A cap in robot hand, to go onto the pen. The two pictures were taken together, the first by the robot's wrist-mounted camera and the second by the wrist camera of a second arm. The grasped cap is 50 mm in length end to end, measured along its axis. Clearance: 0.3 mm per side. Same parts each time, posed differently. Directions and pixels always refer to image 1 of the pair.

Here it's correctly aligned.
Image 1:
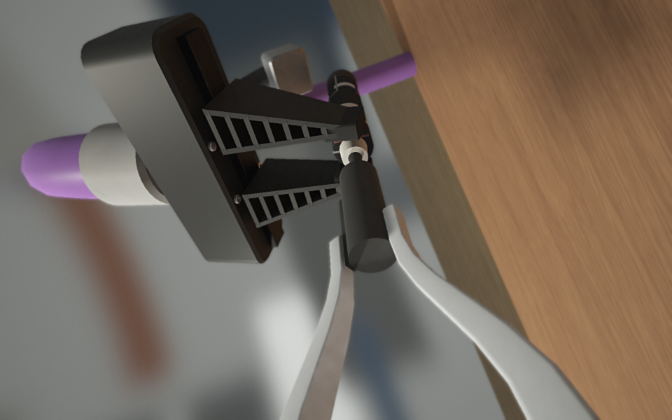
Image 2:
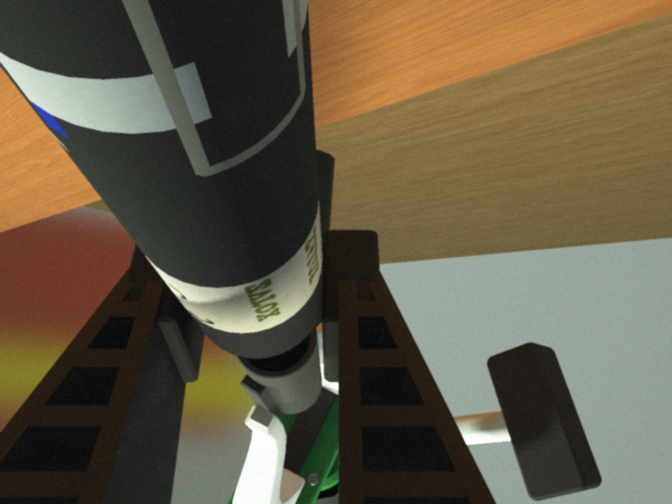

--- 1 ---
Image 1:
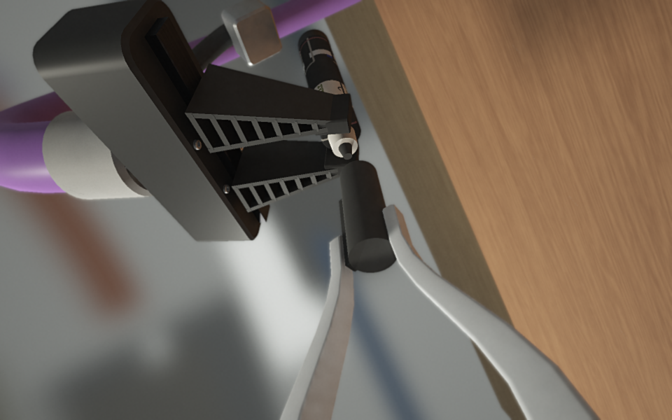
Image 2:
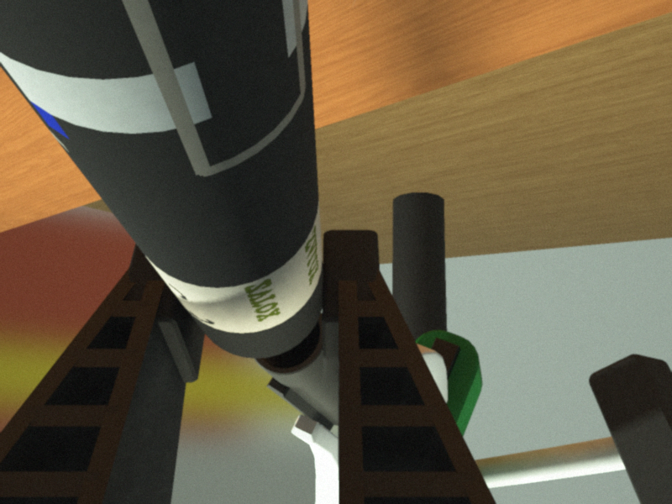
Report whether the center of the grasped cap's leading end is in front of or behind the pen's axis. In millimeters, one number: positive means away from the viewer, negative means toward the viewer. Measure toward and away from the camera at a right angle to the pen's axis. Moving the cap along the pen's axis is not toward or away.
-1.9
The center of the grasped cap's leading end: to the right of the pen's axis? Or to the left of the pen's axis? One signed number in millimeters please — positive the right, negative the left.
2.0
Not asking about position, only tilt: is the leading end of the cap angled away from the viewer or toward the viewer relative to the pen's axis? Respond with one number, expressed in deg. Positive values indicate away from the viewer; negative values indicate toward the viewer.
15.0

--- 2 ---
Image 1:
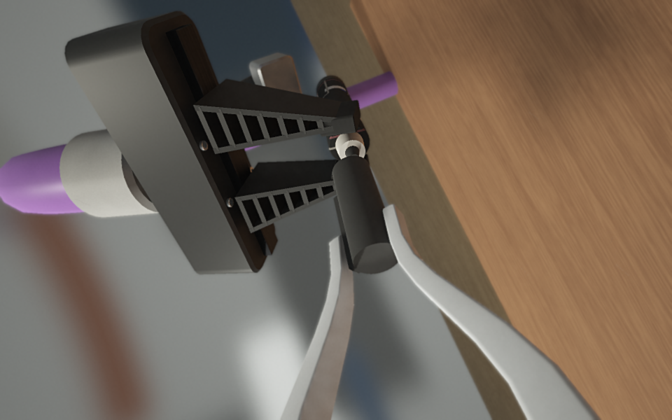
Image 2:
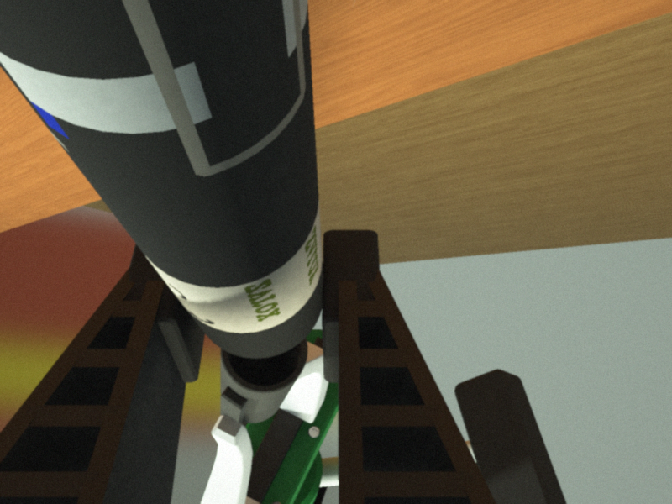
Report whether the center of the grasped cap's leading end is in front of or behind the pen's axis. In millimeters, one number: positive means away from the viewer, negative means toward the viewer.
1.3
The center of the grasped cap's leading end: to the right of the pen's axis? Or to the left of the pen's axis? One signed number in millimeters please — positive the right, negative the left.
-3.2
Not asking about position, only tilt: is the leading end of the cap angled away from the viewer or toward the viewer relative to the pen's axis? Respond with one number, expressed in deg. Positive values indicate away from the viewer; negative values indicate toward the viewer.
-9.9

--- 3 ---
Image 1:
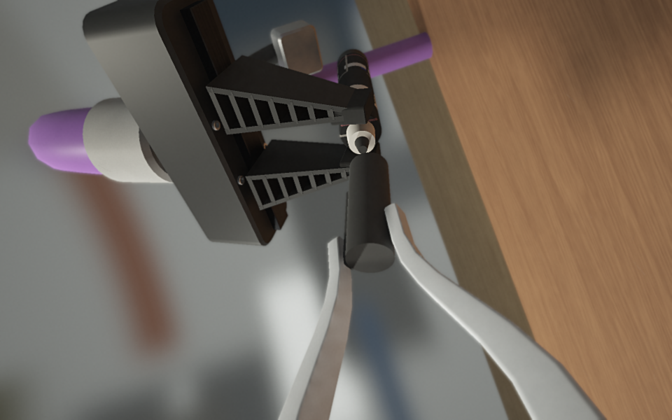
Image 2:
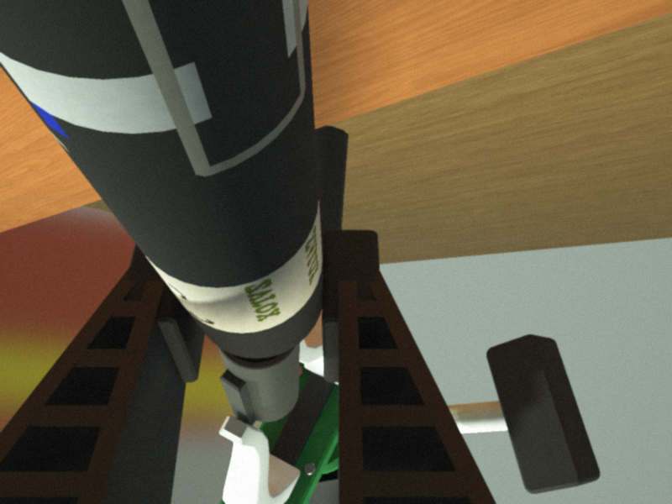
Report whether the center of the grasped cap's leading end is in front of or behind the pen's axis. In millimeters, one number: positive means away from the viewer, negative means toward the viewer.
3.4
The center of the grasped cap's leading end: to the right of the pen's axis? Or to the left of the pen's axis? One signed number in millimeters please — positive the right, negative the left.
1.7
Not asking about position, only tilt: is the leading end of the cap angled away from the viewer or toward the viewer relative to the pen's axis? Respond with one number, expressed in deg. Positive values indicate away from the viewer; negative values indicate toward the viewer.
-3.6

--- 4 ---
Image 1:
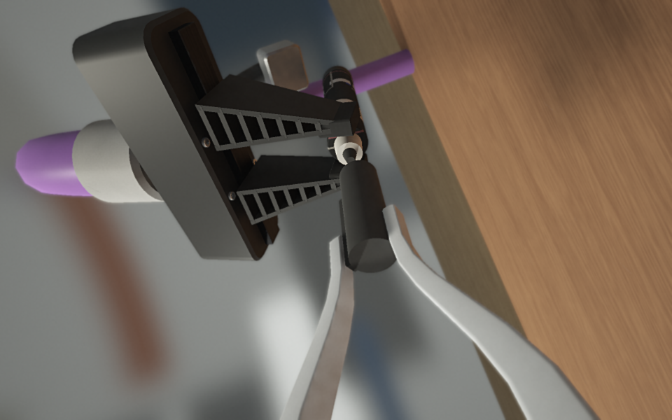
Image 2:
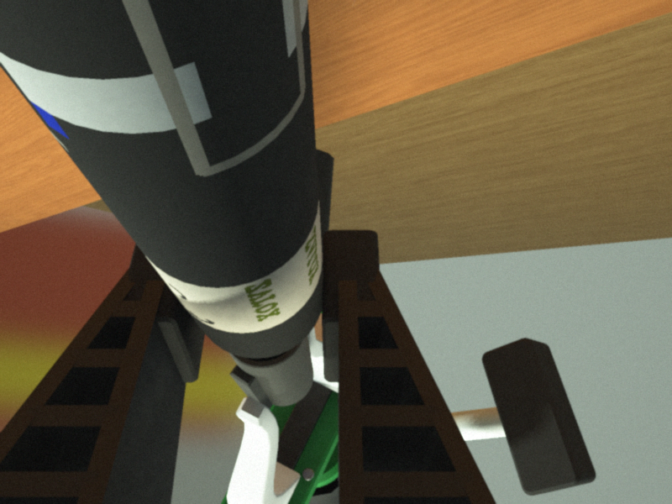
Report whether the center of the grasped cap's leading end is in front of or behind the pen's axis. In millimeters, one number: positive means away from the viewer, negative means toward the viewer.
2.4
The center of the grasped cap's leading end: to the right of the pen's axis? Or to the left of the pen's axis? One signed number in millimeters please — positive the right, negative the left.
2.2
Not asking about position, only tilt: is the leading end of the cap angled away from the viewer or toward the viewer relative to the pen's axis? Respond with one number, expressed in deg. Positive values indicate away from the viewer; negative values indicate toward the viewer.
0.0

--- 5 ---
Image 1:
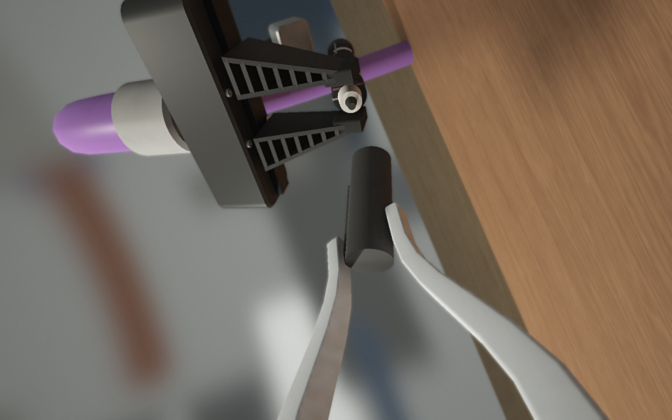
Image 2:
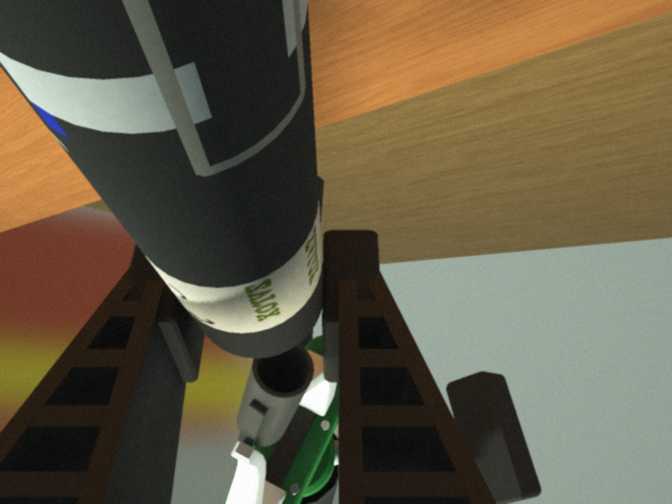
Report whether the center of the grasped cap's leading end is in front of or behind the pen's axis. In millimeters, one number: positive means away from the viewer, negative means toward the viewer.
2.2
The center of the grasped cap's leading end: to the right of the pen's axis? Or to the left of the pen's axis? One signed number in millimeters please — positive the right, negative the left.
3.4
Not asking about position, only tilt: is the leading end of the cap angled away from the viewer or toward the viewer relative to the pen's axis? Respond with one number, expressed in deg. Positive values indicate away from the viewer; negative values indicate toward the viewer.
-12.4
